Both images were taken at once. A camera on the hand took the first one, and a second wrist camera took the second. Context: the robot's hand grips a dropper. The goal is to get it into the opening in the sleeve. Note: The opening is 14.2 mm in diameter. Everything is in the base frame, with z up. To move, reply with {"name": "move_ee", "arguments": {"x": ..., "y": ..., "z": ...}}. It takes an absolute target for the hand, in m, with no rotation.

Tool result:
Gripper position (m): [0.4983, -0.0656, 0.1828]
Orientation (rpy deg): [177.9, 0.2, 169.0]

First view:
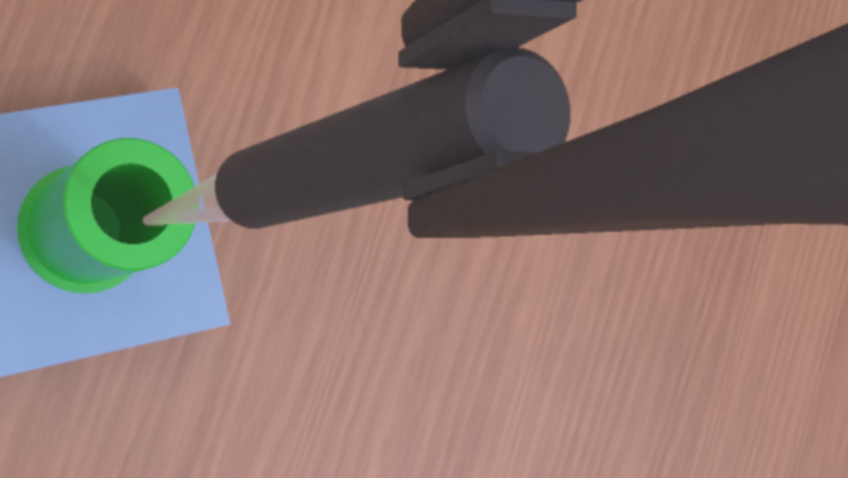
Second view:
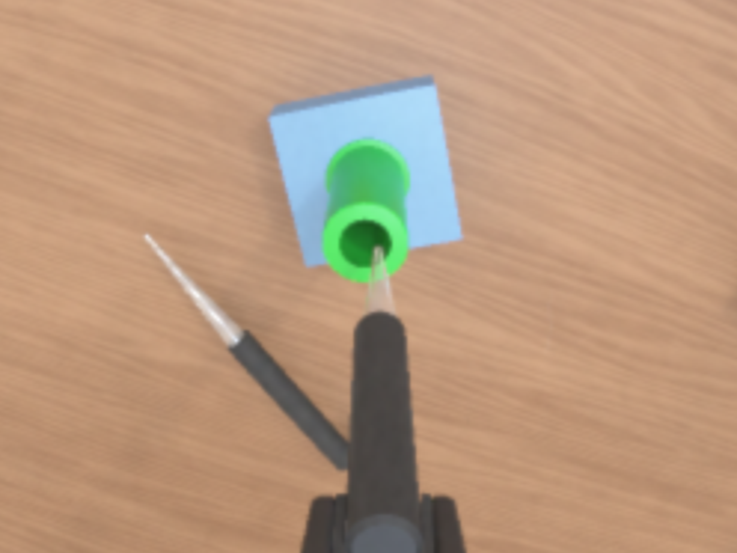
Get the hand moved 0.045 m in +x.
{"name": "move_ee", "arguments": {"x": 0.5433, "y": -0.0656, "z": 0.1828}}
